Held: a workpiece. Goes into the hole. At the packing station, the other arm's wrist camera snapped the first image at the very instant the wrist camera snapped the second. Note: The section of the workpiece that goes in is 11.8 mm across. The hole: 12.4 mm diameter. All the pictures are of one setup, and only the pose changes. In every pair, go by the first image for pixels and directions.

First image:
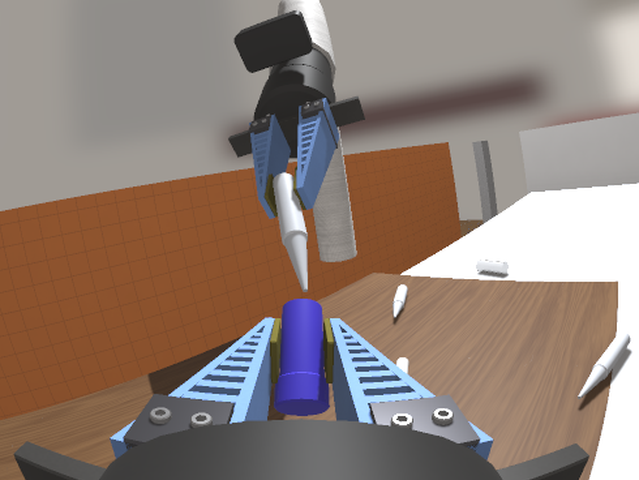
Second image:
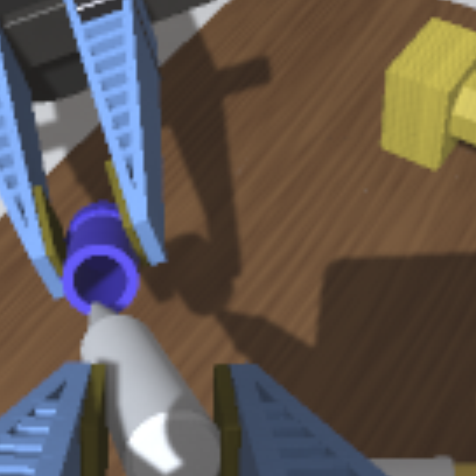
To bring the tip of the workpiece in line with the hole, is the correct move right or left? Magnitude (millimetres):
Left, 1 mm
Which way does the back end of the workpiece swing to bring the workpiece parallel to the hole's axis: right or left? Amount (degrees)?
Right, 9.1 deg
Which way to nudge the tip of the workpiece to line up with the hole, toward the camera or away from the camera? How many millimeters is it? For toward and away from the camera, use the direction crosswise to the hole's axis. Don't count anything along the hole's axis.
Toward, 2 mm
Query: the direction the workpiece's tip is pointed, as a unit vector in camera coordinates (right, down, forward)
[0.15, 0.61, -0.78]
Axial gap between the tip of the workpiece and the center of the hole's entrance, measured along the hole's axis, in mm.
12 mm

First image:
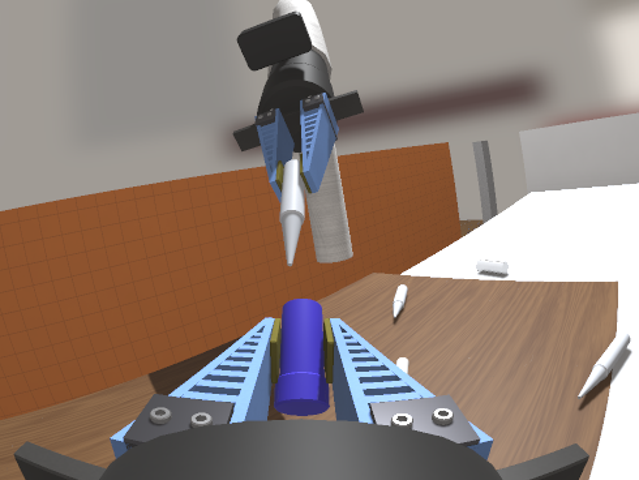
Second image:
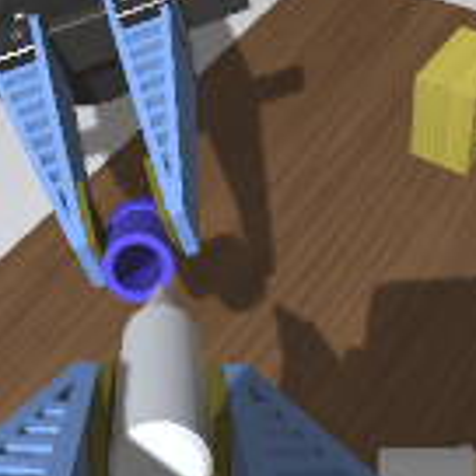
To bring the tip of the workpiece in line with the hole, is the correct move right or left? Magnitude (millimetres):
Right, 6 mm
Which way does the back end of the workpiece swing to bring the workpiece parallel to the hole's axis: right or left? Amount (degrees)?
Left, 0.4 deg
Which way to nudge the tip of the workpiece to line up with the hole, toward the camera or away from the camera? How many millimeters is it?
Toward, 1 mm
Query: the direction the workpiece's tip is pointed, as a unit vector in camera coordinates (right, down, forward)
[-0.01, 0.60, -0.80]
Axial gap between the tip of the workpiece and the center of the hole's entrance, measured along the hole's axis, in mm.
26 mm

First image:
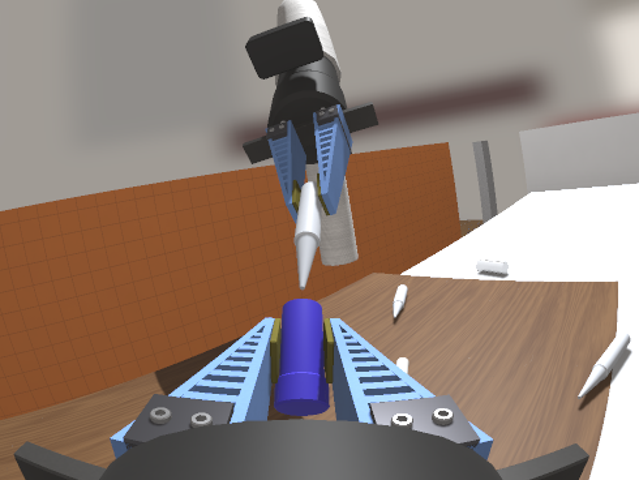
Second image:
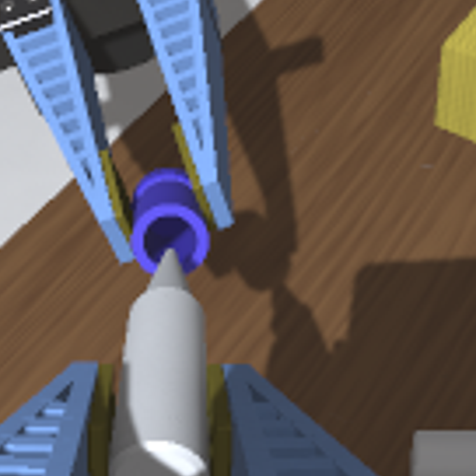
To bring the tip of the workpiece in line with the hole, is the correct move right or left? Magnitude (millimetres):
0 mm
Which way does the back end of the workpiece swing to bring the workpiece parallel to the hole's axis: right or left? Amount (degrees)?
Left, 4.1 deg
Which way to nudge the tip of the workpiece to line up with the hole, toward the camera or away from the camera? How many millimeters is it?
0 mm
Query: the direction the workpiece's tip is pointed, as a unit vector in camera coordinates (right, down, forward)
[-0.08, 0.53, -0.85]
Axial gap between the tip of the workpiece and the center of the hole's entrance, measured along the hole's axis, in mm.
12 mm

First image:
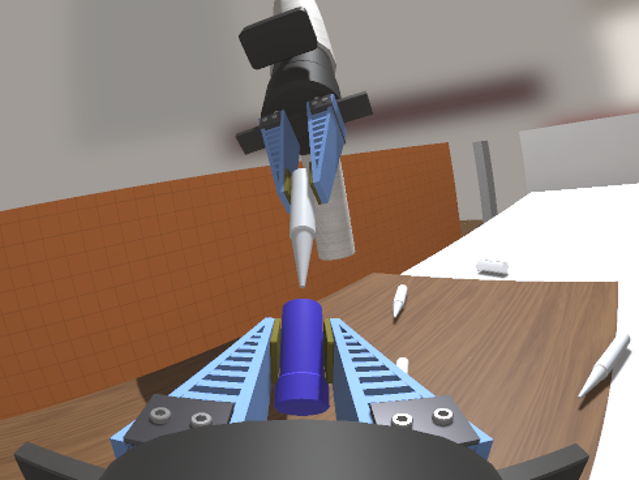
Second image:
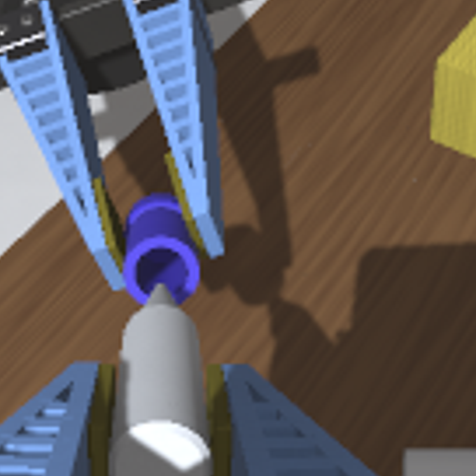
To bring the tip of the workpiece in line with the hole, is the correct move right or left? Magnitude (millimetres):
0 mm
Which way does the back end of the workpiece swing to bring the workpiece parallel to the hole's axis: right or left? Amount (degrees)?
0.0 deg
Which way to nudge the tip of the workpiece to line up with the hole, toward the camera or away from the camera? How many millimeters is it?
0 mm
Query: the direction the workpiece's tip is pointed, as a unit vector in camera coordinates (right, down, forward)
[-0.01, 0.62, -0.78]
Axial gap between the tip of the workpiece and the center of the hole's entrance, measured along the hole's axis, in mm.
13 mm

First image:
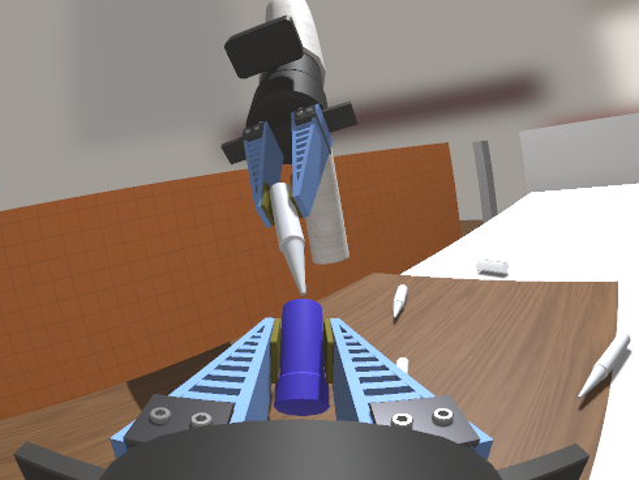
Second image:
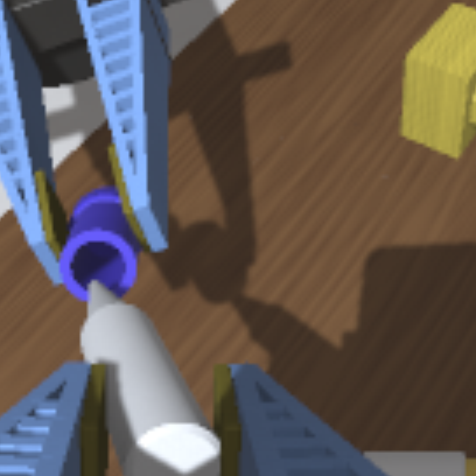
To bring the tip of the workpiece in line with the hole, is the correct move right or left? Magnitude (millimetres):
0 mm
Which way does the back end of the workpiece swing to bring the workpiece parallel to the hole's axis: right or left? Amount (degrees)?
Right, 10.0 deg
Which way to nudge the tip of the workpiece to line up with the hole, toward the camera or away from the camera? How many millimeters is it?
Toward, 1 mm
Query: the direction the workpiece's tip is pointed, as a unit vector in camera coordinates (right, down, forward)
[0.17, 0.55, -0.82]
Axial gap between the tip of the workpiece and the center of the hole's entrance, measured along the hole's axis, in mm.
10 mm
